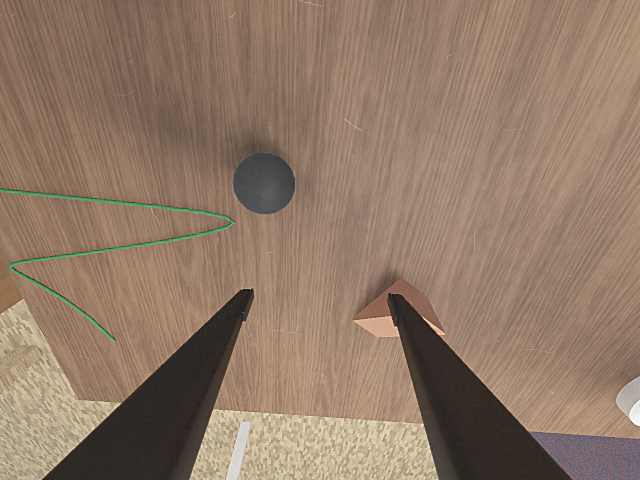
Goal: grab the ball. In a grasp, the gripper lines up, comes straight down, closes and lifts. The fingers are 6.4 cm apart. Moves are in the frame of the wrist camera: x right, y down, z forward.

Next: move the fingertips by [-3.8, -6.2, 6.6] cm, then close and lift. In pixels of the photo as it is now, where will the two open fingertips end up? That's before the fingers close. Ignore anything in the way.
[223, 189] and [312, 191]

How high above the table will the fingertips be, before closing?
2.3 cm

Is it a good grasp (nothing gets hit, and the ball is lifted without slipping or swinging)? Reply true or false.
true

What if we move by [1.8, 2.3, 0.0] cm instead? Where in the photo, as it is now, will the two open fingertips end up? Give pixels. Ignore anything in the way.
[292, 340] and [425, 344]

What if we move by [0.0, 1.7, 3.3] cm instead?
[267, 310] and [373, 313]
